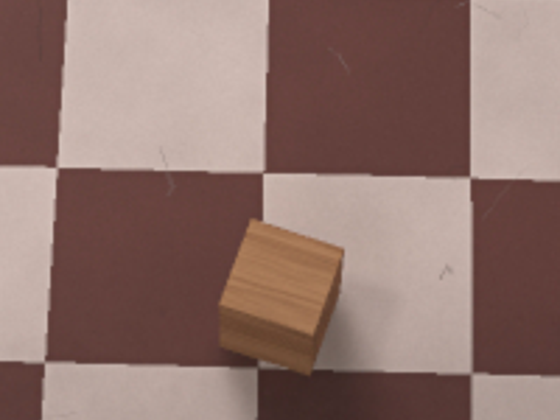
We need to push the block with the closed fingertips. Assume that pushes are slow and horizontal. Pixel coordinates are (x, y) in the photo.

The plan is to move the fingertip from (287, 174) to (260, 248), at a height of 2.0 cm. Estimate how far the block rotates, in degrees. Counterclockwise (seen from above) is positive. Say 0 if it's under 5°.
30
